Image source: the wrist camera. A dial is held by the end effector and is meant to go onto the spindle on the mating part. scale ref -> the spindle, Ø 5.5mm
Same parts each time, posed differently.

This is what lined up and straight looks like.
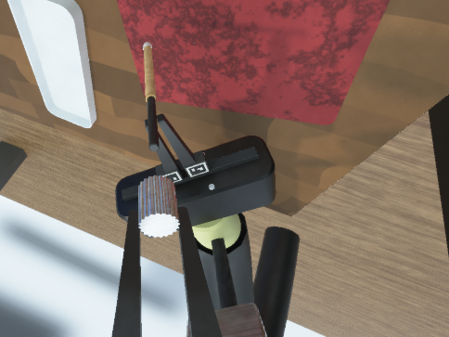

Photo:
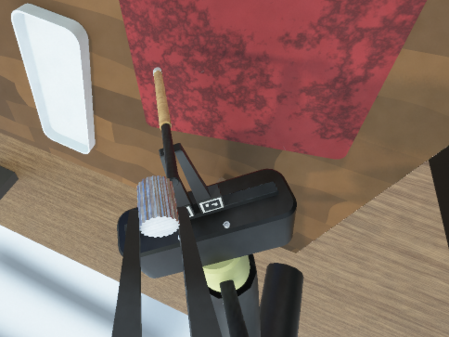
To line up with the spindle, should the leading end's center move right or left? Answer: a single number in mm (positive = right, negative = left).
8.6

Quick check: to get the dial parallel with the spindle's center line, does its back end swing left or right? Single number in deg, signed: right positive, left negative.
-1.9
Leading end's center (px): (155, 187)

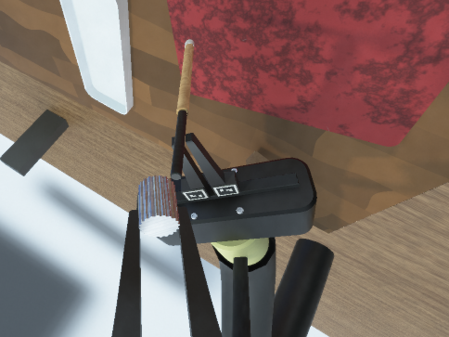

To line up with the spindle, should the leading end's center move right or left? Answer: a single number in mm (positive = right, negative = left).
8.3

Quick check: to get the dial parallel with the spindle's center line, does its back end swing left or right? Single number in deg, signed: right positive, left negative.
-10.3
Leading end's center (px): (156, 187)

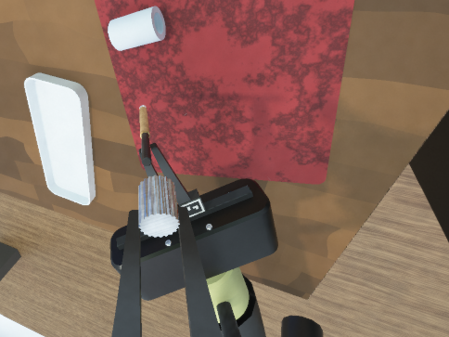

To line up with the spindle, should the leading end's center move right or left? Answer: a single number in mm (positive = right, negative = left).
-3.7

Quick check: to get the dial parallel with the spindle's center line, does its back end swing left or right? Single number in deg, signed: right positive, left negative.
2.0
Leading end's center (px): (156, 187)
